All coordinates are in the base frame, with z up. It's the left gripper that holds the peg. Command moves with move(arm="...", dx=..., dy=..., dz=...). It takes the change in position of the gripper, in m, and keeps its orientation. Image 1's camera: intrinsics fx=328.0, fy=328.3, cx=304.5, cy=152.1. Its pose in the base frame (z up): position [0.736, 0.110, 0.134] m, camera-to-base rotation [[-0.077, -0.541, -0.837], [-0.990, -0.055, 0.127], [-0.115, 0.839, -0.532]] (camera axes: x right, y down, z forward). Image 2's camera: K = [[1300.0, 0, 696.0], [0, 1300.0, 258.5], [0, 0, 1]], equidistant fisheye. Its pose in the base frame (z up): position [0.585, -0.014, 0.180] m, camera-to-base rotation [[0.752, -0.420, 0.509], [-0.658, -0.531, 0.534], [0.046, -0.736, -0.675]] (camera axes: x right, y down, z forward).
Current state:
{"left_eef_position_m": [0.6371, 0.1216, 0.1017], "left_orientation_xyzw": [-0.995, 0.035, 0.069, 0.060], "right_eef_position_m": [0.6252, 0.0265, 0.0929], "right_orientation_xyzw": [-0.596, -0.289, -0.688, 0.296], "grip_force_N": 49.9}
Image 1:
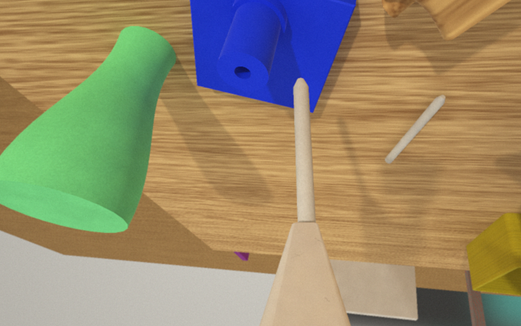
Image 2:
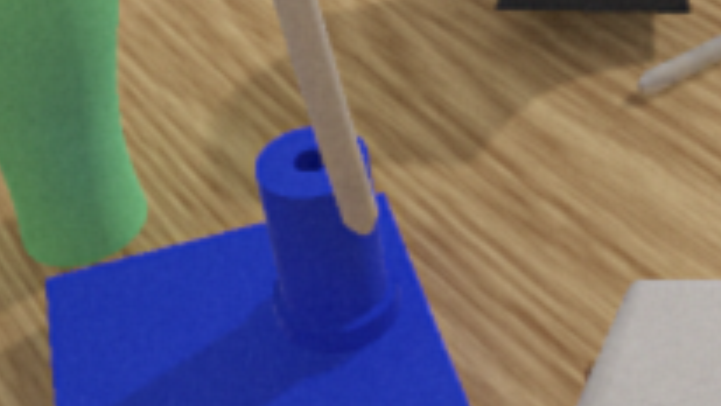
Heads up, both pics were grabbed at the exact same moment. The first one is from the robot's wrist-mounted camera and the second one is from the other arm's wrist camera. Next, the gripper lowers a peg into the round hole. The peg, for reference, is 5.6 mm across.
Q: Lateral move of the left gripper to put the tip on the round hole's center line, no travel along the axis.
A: move(arm="left", dx=0.0020, dy=0.0219, dz=0.0000)
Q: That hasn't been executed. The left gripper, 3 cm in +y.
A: move(arm="left", dx=0.0000, dy=0.0300, dz=0.0000)
